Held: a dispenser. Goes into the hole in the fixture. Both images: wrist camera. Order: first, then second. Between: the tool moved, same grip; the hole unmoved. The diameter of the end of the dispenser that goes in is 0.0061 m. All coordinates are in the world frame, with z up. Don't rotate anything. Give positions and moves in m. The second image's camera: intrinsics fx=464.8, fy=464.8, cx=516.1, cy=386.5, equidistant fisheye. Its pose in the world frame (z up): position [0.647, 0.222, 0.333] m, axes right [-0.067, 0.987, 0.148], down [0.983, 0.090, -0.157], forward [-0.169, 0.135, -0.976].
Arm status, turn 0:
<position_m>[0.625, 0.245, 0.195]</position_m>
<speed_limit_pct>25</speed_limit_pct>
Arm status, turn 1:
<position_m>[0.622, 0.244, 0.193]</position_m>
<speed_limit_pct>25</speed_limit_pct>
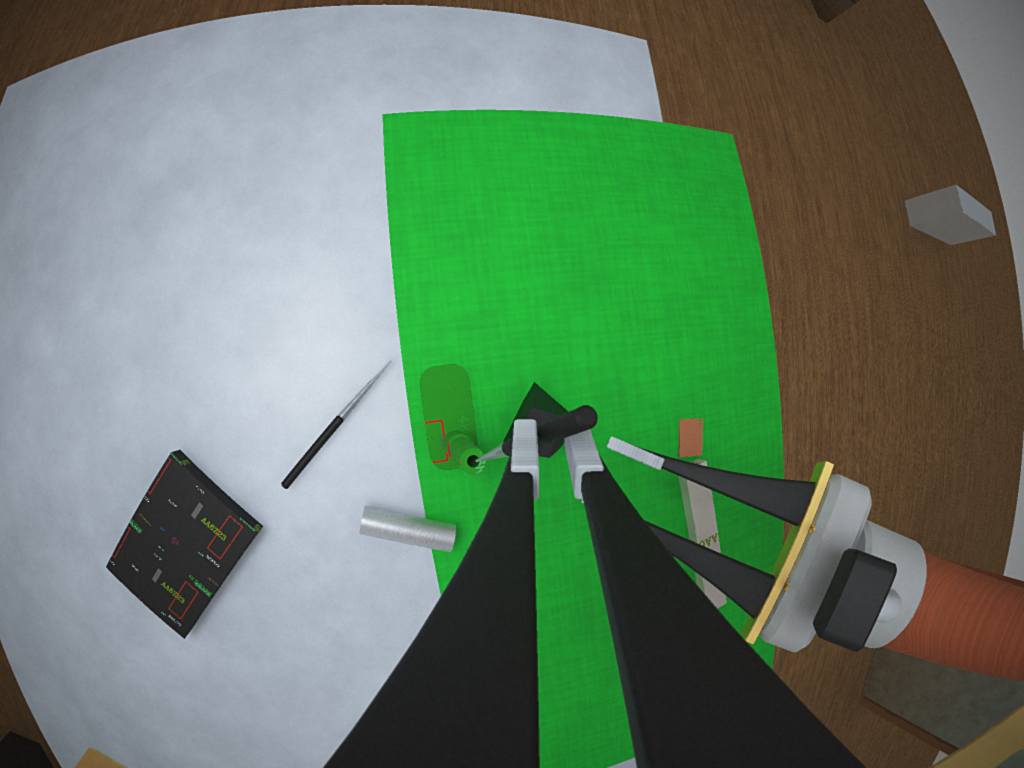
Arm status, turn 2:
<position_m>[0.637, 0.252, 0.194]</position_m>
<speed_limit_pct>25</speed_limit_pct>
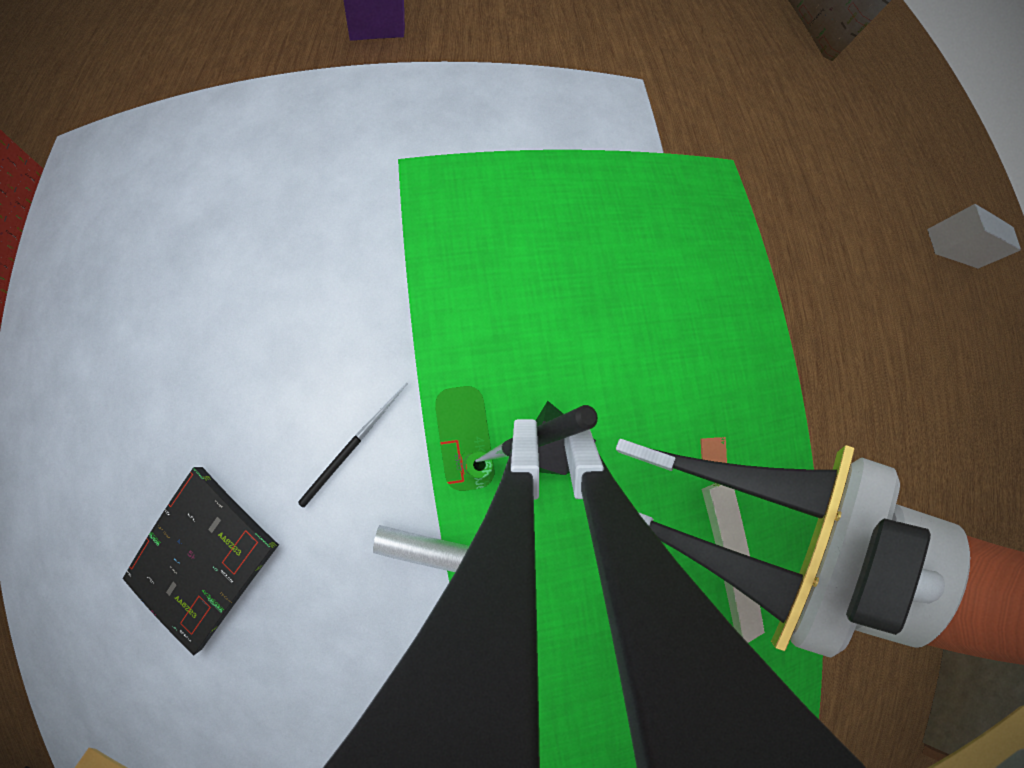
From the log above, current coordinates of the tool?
[0.637, 0.252, 0.194]

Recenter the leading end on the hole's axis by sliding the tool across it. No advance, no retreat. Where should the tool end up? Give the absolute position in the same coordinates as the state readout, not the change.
[0.639, 0.255, 0.194]

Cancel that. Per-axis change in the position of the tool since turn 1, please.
[0.015, 0.008, 0.001]

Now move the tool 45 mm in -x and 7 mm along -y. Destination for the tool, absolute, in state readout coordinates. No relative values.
[0.592, 0.245, 0.194]
